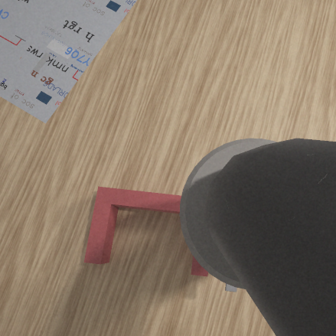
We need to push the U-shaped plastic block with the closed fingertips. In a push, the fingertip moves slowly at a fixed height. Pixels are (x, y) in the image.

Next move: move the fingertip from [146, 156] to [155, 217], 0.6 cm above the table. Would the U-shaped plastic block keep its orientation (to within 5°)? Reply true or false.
true

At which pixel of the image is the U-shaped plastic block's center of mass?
[155, 220]

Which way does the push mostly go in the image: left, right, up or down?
down
